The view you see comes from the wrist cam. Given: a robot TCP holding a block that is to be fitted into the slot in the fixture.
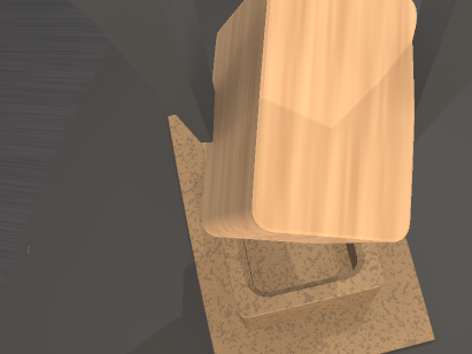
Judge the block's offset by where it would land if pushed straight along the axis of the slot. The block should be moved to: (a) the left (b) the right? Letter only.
b
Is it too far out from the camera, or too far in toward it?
Too far in toward the camera, 1 mm.
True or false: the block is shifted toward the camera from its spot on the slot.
True
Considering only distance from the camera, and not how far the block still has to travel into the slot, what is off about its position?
It is too close to the camera
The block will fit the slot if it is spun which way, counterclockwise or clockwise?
counterclockwise
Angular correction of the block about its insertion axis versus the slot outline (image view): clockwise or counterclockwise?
counterclockwise
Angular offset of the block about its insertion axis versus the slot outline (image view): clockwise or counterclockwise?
clockwise
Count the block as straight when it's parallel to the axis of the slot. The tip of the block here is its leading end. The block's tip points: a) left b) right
a
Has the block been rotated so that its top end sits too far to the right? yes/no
yes
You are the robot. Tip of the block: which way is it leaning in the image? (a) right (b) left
b
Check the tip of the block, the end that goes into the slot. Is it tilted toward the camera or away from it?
Away from it
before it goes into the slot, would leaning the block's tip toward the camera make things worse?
no
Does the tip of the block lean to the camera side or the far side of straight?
It leans to the far side, by 18°.
